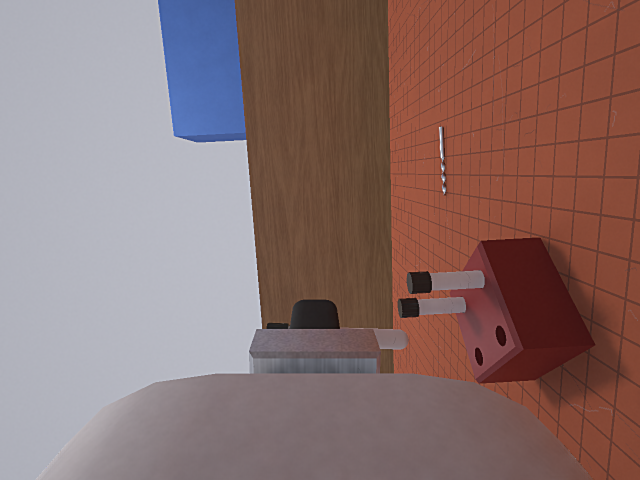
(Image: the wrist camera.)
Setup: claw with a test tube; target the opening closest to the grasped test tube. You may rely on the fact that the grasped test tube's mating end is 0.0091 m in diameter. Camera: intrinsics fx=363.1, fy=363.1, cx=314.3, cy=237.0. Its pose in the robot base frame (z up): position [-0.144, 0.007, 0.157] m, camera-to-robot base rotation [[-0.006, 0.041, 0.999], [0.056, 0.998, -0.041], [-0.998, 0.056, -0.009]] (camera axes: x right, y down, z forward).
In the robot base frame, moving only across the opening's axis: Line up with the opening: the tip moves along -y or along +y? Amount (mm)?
+y, 0.9 mm
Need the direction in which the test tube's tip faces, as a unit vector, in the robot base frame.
[-0.04, 0.08, -1.00]
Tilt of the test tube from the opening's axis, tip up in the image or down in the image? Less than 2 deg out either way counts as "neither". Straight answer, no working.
down
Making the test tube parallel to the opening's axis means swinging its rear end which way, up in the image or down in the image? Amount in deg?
down, 5.2 deg
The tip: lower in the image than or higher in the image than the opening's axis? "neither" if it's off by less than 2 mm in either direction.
neither
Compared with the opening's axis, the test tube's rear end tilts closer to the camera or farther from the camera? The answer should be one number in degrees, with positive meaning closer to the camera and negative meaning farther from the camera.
-0.8
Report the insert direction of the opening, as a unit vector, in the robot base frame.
[0.00, 0.00, -1.00]
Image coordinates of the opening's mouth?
x=500, y=335
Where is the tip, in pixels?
x=408, y=339
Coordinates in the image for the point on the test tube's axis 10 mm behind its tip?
x=386, y=338
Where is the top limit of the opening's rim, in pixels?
x=498, y=325
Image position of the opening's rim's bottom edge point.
x=502, y=346
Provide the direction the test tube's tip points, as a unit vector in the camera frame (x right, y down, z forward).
[1.00, 0.03, -0.03]
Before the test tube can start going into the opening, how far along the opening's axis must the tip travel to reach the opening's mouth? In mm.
43.9 mm
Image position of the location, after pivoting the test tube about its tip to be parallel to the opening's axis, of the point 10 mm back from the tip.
x=387, y=340
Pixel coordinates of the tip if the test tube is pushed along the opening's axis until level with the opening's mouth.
x=501, y=334
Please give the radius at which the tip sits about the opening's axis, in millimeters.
1.1 mm
